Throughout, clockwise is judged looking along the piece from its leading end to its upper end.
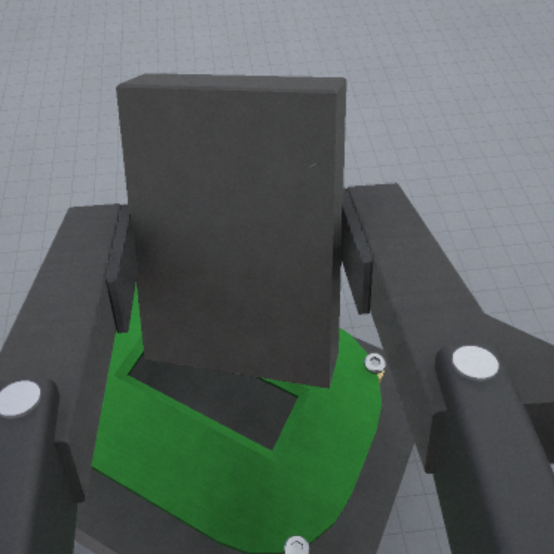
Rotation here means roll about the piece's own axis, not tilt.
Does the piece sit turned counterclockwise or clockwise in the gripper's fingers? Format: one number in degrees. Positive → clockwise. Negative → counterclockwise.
-18.9
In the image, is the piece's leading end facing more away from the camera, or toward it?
Away
